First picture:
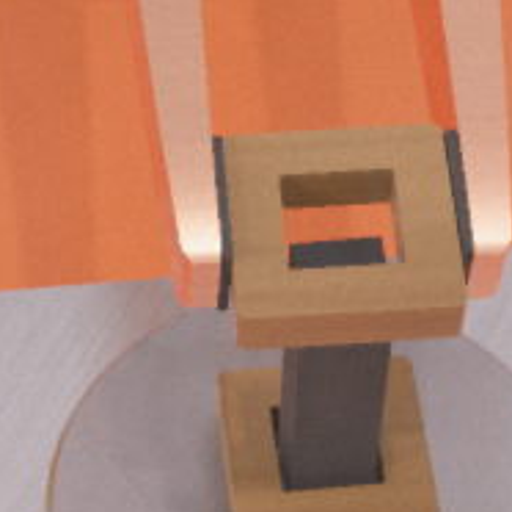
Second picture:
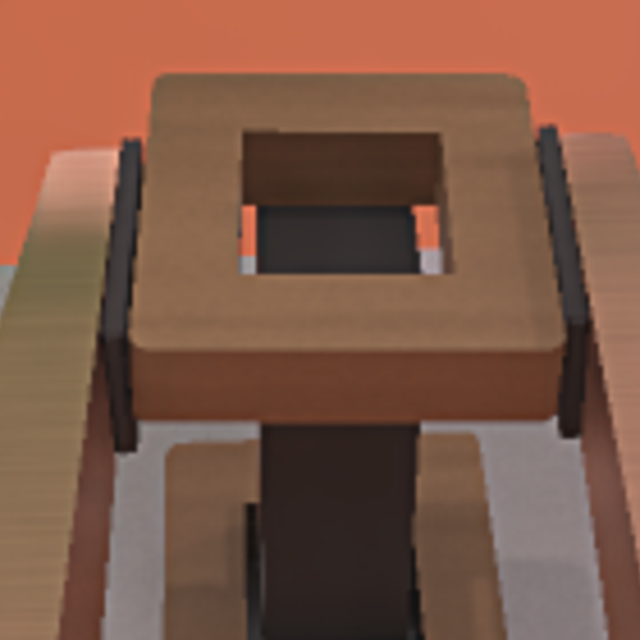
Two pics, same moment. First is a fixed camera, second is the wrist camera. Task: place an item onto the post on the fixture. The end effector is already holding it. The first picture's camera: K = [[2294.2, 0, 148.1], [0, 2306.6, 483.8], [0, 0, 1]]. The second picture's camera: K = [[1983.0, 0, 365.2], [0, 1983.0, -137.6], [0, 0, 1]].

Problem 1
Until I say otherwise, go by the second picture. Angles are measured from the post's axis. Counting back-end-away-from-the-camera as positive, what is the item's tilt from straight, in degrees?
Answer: 3 degrees
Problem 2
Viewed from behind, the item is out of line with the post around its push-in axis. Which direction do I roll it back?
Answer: Counterclockwise
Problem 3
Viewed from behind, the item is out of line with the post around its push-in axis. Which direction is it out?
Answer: Clockwise
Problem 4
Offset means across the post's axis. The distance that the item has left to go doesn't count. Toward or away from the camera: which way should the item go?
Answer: Away from the camera
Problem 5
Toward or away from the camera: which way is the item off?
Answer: Toward the camera
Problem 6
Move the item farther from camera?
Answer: Yes
